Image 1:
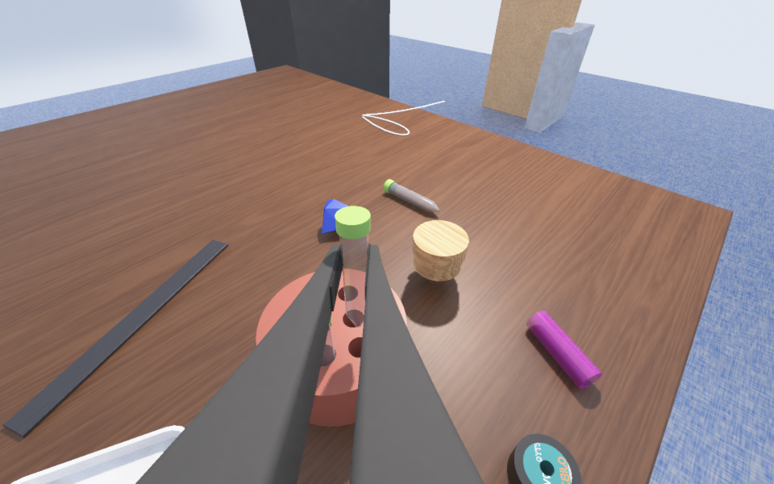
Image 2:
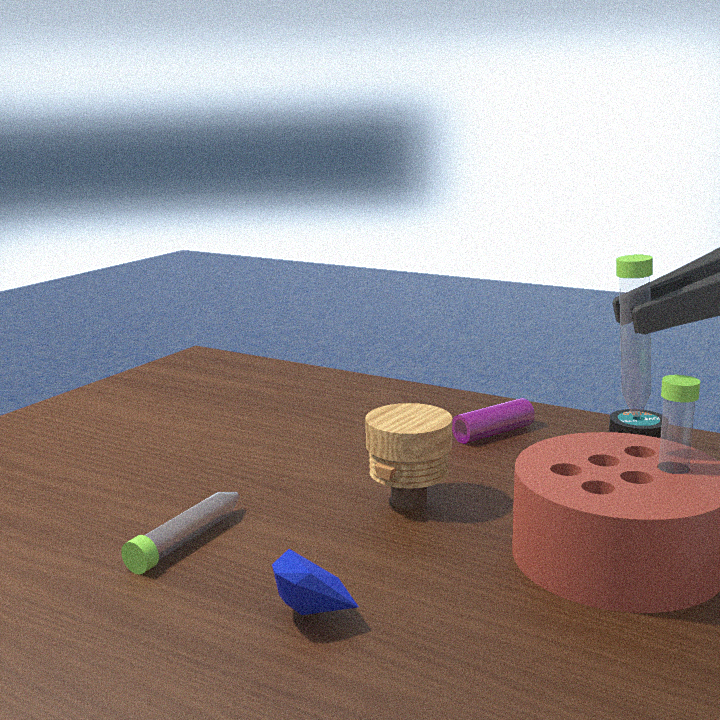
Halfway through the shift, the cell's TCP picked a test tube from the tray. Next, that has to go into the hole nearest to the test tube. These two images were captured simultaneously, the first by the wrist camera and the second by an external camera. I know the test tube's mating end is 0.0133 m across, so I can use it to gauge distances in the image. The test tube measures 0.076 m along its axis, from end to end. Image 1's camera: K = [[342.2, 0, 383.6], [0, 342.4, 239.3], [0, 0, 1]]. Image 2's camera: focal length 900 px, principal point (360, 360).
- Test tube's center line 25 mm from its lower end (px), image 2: (636, 365)
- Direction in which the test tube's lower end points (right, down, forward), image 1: [-0.01, 0.81, 0.59]
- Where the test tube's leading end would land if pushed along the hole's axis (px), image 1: (359, 342)
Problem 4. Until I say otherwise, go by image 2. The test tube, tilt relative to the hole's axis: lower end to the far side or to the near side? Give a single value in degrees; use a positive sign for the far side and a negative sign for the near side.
2
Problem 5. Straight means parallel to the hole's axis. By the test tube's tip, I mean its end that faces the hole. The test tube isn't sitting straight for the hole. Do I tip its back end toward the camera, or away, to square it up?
Away
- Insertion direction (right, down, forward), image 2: [0.02, 0.96, 0.29]
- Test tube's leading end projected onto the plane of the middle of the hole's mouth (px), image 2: (634, 452)
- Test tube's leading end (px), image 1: (358, 325)
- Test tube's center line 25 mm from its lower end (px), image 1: (356, 294)
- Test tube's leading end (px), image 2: (636, 415)
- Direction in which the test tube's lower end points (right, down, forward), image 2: [0.10, 0.95, 0.29]
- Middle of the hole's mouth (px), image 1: (359, 347)
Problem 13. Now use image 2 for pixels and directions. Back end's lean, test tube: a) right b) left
b
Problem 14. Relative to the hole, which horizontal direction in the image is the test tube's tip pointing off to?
Right
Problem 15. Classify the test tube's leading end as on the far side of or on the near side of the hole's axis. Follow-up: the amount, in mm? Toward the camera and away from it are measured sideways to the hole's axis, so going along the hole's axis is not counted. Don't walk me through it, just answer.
1.7 mm to the near side
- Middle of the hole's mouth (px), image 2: (639, 451)
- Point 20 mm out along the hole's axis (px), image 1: (358, 328)
